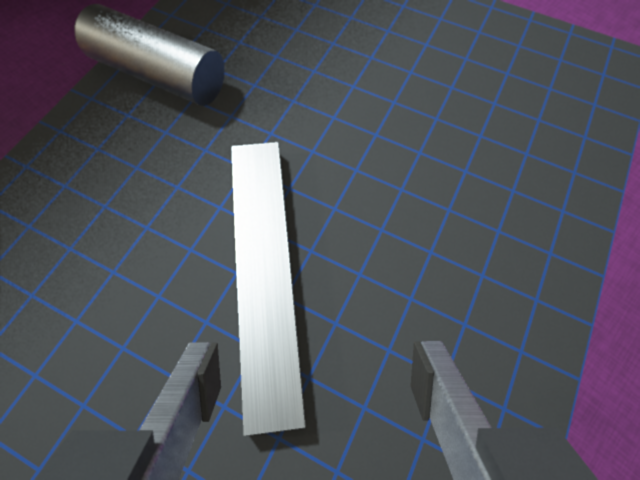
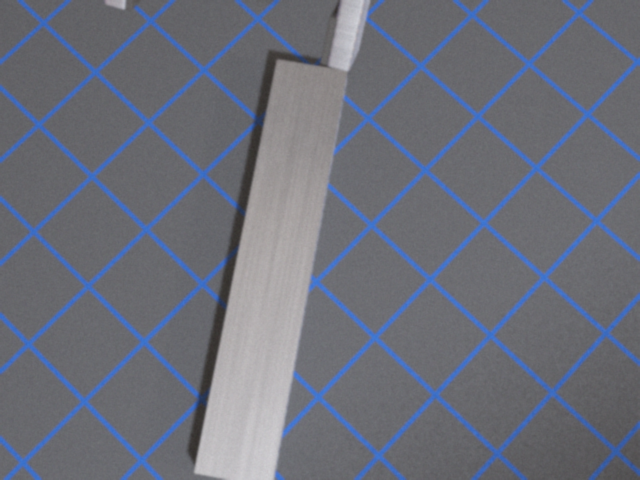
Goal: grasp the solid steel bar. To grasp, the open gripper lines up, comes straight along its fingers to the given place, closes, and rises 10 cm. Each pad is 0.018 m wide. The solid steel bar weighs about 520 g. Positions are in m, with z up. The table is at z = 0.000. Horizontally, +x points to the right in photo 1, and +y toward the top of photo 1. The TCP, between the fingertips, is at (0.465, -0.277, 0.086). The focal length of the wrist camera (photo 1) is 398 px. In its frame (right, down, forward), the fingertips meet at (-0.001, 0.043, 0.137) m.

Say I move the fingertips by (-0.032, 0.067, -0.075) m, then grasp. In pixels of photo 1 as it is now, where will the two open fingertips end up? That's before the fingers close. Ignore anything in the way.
(205, 258) and (318, 258)

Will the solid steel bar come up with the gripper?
Yes

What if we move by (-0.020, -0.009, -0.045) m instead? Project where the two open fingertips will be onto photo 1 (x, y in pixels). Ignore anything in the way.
(194, 398) and (344, 397)

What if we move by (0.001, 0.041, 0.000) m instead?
(233, 252) and (405, 252)
